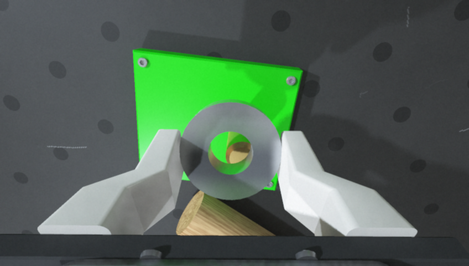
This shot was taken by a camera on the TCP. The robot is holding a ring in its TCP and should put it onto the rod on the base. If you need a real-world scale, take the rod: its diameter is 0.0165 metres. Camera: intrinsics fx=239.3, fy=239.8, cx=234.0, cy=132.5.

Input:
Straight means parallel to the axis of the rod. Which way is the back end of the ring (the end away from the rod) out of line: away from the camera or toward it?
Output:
Toward it
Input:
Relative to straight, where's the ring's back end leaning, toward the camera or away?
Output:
It's leaning toward the camera.
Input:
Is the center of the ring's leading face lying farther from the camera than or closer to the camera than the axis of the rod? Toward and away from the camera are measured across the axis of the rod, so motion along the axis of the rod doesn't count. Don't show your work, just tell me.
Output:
closer
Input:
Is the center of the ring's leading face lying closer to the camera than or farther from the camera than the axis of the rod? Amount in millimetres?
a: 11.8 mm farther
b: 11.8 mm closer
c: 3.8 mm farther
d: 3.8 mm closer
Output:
b
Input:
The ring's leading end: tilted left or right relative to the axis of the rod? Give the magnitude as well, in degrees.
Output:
2° left
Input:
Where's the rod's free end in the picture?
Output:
(242, 158)
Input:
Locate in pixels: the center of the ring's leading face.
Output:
(230, 144)
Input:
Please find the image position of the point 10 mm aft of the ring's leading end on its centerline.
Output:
(230, 152)
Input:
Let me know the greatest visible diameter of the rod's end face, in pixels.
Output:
26
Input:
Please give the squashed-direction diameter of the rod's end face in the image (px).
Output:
22
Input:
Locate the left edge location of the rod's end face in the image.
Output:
(229, 158)
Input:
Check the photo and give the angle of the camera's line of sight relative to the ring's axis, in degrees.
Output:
17
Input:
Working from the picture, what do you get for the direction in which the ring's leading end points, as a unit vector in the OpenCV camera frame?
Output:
[0.00, -0.24, 0.97]
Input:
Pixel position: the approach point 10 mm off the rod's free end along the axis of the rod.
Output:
(242, 170)
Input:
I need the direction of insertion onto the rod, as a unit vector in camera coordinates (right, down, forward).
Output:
[0.03, -0.41, 0.91]
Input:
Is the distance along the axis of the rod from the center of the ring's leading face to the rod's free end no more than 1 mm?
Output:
no
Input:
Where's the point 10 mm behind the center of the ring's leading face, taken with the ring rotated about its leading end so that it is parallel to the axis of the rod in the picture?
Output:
(229, 156)
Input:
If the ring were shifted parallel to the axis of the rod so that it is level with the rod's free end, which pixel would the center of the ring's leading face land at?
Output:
(231, 136)
